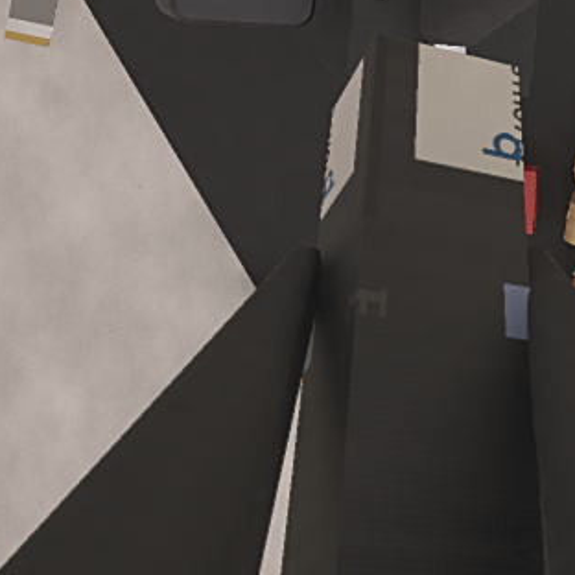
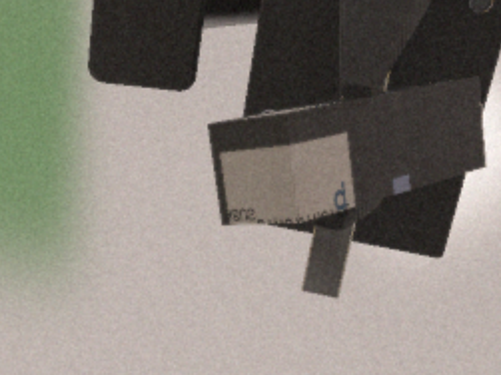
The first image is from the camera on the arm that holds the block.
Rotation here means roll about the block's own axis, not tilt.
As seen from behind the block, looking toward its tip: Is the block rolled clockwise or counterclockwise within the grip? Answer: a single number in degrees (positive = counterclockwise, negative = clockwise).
-22
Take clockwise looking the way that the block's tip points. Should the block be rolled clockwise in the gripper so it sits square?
no
